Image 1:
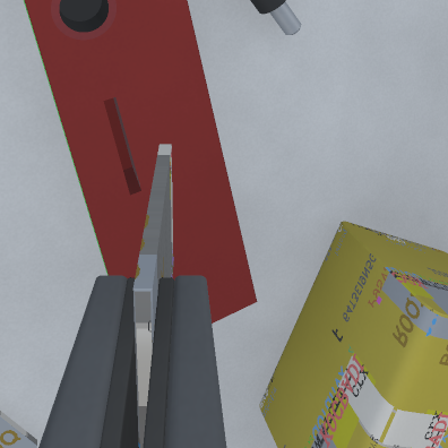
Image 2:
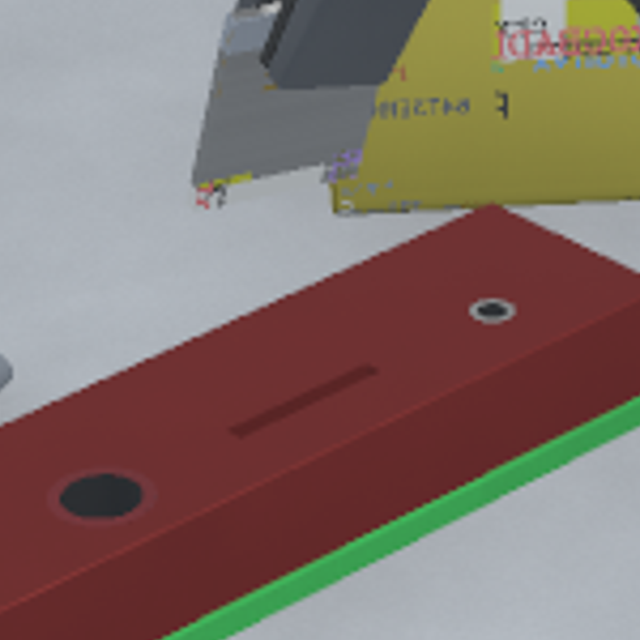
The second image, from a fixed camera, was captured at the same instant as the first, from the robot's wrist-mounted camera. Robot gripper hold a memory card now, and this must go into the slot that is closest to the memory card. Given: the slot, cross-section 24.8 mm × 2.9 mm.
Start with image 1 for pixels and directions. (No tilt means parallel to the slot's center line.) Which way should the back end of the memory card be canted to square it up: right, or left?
It should be canted right.

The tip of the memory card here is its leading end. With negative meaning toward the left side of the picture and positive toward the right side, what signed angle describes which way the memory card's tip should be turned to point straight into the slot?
-18°

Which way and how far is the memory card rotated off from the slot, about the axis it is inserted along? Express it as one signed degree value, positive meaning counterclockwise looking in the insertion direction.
-12°

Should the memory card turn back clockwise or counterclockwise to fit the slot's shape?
counterclockwise

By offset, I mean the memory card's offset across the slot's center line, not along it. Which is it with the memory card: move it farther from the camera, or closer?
Move it farther from the camera, 0.8 mm.

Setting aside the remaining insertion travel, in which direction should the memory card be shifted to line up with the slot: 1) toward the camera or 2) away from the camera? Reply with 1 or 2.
2

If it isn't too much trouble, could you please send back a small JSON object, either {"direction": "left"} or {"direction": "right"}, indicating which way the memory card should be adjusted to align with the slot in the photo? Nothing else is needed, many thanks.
{"direction": "left"}

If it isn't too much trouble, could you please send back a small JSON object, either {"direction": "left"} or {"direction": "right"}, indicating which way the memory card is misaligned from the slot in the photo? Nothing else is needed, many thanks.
{"direction": "right"}
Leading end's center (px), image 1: (166,205)
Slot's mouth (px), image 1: (123,147)
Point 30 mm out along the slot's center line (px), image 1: (149,217)
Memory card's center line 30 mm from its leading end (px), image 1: (147,363)
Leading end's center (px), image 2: (271,189)
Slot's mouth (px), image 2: (304,400)
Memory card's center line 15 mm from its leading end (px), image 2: (292,102)
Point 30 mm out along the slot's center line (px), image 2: (296,198)
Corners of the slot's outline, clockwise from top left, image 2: (225,430), (366,363), (381,371), (239,438)
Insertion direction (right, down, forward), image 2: [0.06, 0.91, 0.42]
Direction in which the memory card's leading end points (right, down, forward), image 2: [-0.14, 0.76, 0.63]
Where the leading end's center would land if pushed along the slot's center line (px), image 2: (280,394)
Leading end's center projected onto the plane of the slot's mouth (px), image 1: (135,137)

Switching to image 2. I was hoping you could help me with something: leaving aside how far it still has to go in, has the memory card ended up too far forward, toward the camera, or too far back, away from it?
back

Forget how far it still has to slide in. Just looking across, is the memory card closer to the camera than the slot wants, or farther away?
farther away
